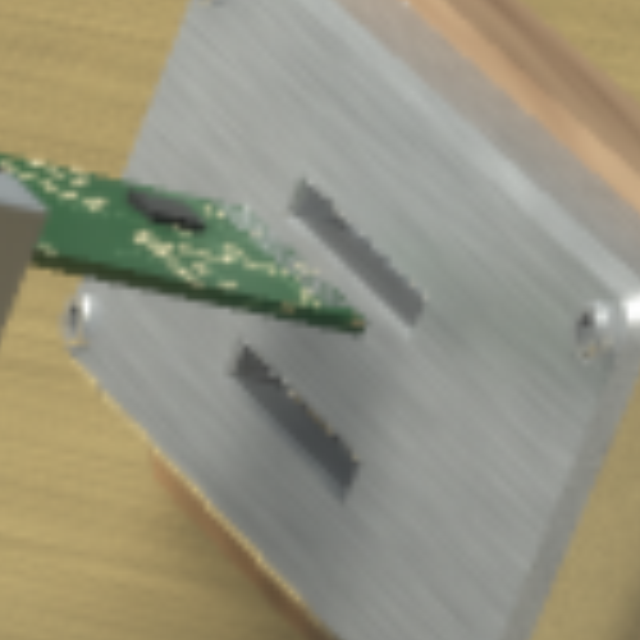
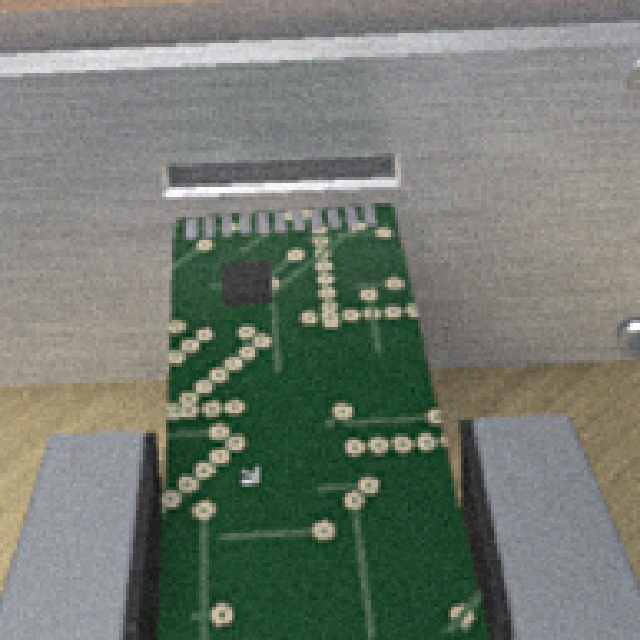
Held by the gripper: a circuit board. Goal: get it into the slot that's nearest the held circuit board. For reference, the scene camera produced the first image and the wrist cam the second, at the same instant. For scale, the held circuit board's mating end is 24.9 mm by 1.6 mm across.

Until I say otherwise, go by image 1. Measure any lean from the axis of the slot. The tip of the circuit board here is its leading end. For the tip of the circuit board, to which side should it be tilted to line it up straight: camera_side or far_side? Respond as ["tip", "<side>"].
["tip", "camera_side"]

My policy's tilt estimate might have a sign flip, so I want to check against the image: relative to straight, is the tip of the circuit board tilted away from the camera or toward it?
The tip is tilted away from the camera.

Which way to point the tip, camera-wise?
Toward the camera.

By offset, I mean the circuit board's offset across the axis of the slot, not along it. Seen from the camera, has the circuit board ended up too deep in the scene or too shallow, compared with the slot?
Too deep

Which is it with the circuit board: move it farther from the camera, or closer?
Move it closer to the camera, 1 mm.

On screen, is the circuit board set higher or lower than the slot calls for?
lower

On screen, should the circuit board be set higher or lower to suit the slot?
higher
